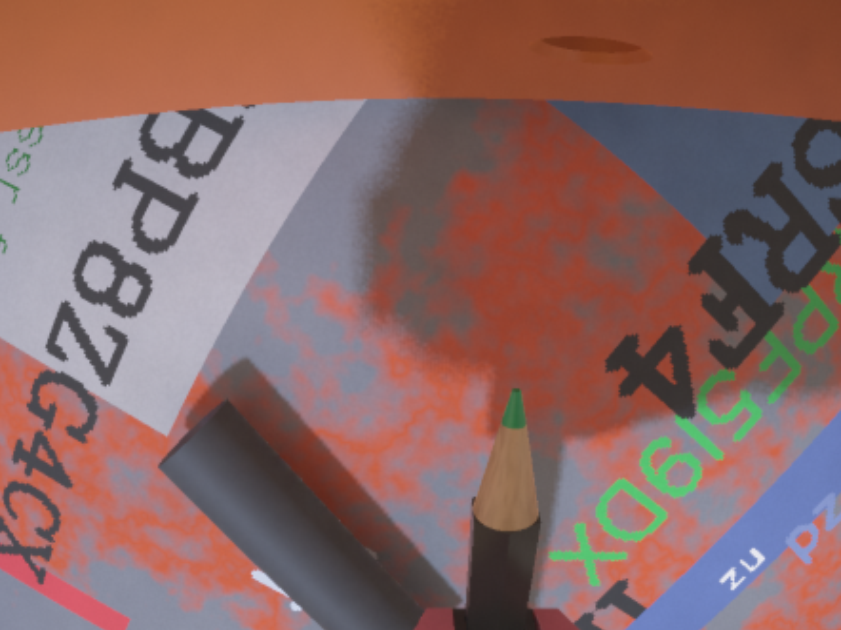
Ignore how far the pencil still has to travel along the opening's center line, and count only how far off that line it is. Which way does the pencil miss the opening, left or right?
left
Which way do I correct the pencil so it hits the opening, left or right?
right
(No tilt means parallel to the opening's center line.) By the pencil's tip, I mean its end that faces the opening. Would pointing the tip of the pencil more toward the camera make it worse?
Yes
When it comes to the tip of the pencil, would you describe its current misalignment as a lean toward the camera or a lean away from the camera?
Toward
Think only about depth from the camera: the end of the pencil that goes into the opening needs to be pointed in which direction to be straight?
Away from the camera
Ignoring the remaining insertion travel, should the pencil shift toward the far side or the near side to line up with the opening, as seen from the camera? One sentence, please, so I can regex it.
It should shift toward the far side.
